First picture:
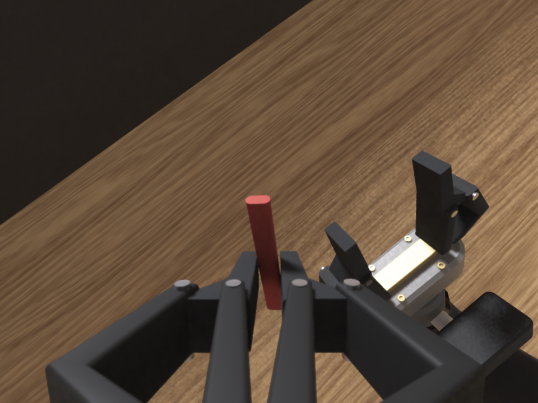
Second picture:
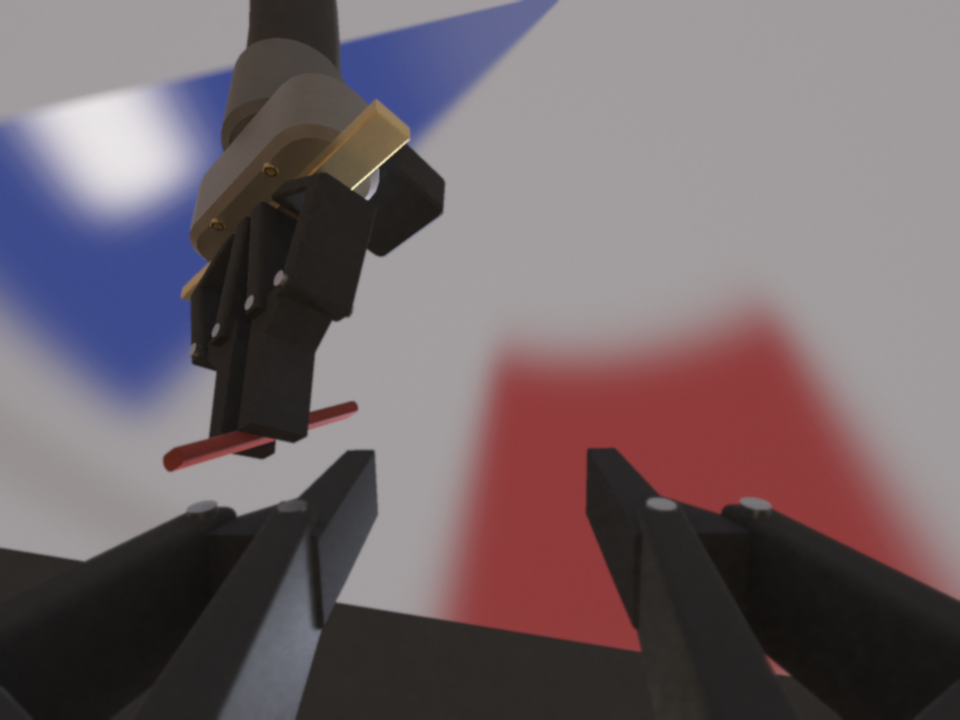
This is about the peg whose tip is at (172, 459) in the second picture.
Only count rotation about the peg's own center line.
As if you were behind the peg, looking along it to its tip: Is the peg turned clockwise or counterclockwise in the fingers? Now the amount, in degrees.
clockwise, 5 deg
